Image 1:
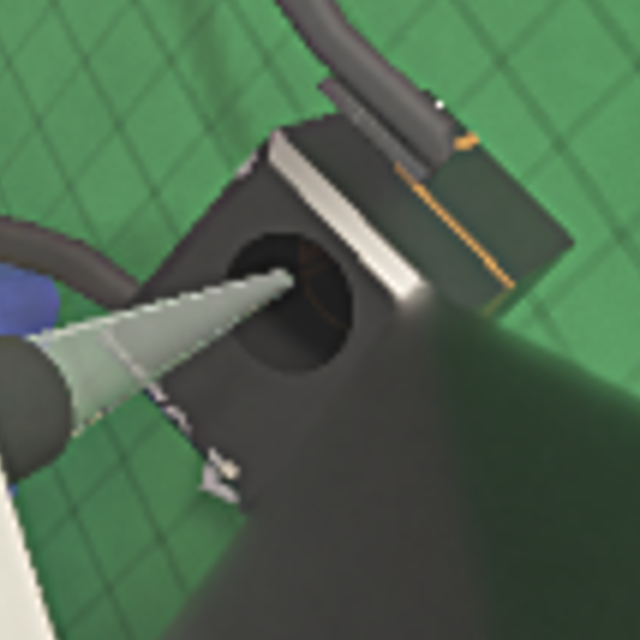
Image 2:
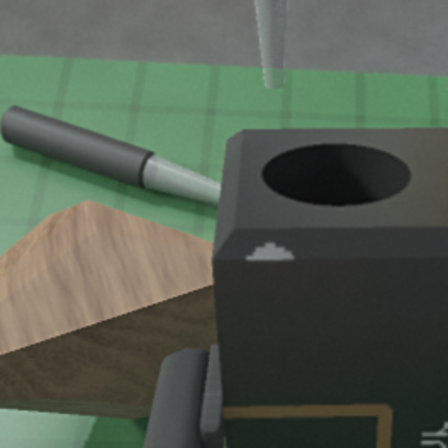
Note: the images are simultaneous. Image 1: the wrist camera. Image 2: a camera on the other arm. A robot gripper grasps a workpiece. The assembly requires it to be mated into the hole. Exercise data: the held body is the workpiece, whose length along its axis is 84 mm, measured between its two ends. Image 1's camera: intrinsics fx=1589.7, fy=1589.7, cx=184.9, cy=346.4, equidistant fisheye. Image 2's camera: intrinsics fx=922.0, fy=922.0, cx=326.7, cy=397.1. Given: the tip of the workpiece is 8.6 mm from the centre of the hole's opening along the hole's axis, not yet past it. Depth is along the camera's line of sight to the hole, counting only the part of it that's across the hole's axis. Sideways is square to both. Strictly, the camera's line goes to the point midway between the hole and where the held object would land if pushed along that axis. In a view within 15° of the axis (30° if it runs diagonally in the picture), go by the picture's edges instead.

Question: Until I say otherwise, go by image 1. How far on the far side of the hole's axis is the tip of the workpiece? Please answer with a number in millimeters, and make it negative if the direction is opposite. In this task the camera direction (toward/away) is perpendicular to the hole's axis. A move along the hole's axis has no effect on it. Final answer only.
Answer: -5.3
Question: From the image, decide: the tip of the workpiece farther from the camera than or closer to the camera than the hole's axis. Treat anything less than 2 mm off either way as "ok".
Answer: closer
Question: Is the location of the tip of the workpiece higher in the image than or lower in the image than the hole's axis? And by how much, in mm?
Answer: higher, 2.2 mm
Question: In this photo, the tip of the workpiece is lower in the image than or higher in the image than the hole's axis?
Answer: higher
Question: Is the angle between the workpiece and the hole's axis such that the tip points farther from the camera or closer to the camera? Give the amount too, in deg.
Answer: 0.0 degrees
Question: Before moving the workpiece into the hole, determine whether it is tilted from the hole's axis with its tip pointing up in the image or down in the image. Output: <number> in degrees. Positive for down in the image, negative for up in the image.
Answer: 0.0
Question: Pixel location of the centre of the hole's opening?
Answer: (287, 303)
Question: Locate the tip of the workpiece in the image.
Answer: (282, 280)
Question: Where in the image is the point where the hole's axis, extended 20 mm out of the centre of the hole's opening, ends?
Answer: (190, 350)
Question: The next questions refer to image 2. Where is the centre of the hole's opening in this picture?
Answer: (336, 173)
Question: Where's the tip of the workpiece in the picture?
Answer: (274, 85)
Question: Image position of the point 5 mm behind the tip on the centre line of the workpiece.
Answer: (272, 28)
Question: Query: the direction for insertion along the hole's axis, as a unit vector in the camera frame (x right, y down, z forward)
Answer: [-0.01, 0.79, 0.61]
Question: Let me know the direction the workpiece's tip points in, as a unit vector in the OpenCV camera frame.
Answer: [-0.01, 0.79, 0.61]
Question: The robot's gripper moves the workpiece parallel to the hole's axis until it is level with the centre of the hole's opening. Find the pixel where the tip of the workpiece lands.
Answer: (276, 174)
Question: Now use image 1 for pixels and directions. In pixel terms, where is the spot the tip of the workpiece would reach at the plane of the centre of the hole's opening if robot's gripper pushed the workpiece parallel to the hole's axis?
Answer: (320, 262)
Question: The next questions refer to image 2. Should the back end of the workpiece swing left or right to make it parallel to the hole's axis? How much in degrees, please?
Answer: 0.0 degrees
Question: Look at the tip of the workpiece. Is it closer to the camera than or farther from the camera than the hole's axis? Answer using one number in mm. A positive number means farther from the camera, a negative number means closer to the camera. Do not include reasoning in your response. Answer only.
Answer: -0.4
